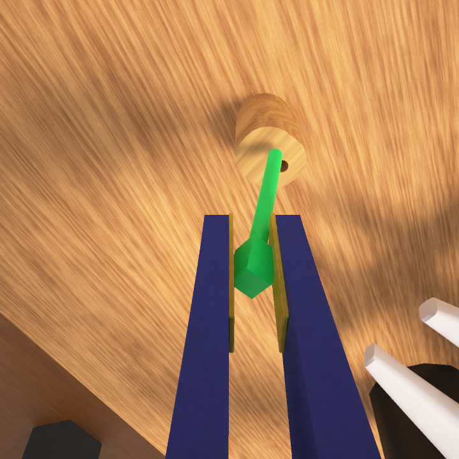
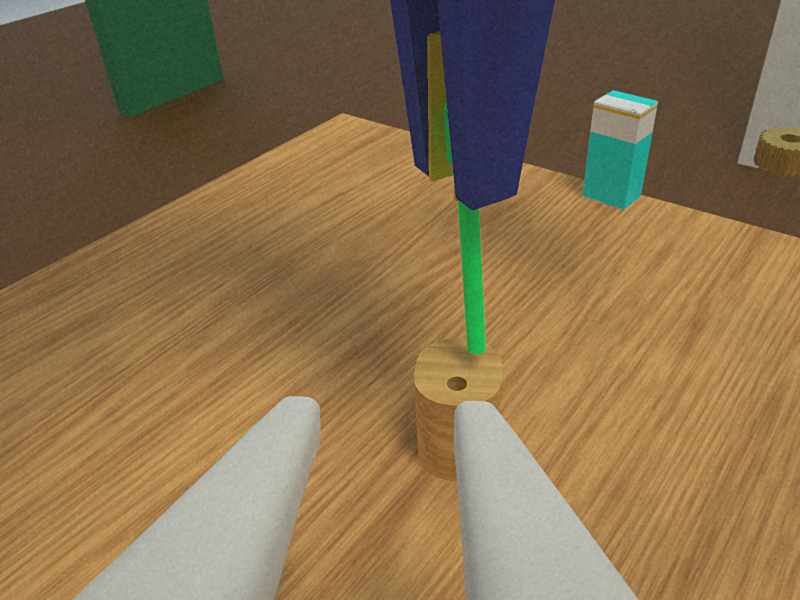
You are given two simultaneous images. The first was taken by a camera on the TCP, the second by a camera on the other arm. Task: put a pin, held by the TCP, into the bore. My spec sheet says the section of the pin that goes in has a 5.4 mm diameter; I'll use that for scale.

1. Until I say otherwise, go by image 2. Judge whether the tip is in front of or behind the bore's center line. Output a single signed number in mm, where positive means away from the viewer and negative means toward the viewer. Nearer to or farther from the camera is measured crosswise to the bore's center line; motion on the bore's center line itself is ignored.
7.5
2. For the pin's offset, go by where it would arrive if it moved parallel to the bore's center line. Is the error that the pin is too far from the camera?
Yes
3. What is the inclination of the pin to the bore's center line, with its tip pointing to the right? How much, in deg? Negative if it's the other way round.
4
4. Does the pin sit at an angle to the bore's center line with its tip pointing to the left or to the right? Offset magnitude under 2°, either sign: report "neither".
Right
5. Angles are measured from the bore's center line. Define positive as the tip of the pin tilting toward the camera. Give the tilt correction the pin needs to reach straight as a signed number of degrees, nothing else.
-8
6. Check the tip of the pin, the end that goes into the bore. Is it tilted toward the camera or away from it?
Toward the camera
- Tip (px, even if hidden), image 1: [275, 154]
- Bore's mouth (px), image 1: [281, 166]
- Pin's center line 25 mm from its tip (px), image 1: [268, 189]
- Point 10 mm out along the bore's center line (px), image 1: [283, 179]
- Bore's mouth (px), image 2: [457, 383]
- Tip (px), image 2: [476, 350]
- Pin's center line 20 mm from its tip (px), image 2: [473, 287]
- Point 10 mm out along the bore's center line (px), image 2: [457, 357]
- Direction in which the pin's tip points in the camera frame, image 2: [0.10, 0.87, 0.48]
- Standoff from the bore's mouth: 6.1 mm
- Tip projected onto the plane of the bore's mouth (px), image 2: [476, 365]
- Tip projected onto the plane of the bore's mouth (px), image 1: [274, 146]
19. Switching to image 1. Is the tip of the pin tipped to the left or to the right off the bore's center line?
Right
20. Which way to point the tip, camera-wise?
Toward the camera.
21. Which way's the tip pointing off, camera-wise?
Away from the camera.
